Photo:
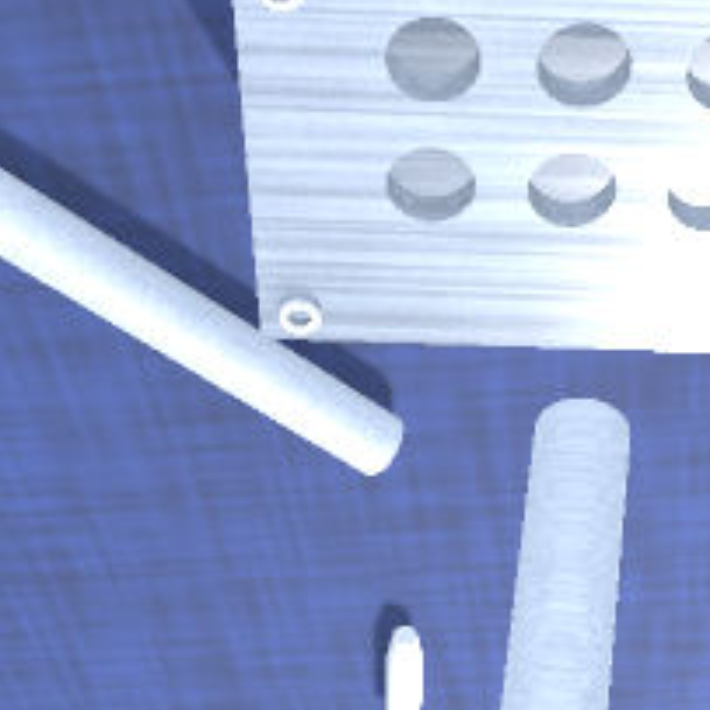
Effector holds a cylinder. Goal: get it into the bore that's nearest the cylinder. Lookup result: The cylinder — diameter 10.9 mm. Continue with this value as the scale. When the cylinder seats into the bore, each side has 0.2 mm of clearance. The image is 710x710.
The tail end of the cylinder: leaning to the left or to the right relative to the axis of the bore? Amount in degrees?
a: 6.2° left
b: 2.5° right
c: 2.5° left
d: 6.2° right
a
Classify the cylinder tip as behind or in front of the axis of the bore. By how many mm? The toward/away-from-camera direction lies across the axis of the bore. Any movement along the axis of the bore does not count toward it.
behind, 1.4 mm
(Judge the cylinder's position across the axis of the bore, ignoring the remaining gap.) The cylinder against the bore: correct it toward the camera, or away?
toward the camera
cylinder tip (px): [582, 432]
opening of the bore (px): [572, 190]
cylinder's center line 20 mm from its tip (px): [568, 567]
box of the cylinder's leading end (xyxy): [535, 398, 630, 465]
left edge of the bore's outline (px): [527, 193]
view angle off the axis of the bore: 38.6°
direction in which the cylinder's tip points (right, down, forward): [0.10, -0.84, 0.54]
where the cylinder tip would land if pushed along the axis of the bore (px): [571, 199]
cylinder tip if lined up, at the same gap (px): [583, 423]
